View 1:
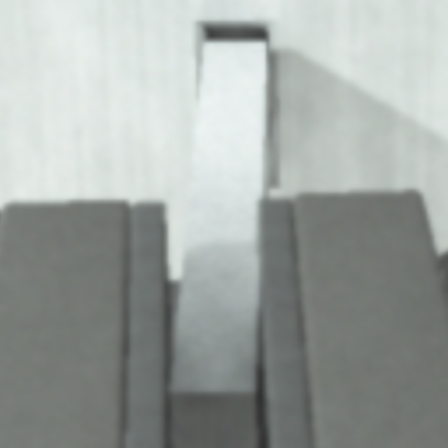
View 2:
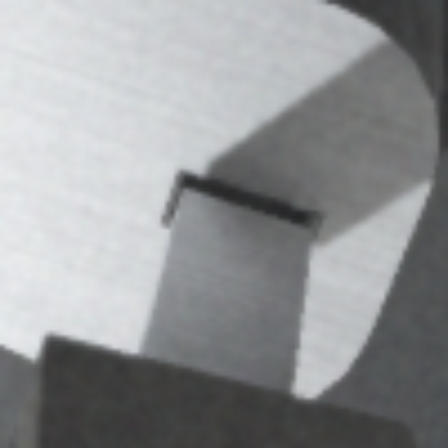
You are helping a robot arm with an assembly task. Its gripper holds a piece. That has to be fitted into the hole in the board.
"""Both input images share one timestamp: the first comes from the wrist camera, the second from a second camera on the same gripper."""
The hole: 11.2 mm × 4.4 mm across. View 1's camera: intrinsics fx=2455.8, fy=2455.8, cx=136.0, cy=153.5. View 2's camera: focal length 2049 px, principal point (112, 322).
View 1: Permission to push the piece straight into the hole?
Yes. It's lined up and straight, so guide it straight in.
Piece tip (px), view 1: (237, 117)
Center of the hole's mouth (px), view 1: (238, 105)
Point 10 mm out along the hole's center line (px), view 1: (234, 162)
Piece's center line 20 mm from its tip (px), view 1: (230, 240)
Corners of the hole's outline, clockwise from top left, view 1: (203, 29), (268, 28), (271, 180), (208, 181)
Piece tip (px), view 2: (240, 230)
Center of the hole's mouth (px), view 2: (241, 219)
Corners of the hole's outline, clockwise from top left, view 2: (183, 175), (316, 218), (298, 263), (168, 221)
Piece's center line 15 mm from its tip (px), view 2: (222, 324)
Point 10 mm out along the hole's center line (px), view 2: (230, 278)
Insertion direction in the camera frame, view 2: [0.14, -0.50, 0.86]
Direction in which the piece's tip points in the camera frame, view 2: [0.14, -0.50, 0.86]
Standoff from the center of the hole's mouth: 2 mm
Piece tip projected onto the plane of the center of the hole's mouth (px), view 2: (242, 220)
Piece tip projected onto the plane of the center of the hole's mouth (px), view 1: (238, 107)
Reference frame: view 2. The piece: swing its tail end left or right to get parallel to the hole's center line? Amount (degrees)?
0°
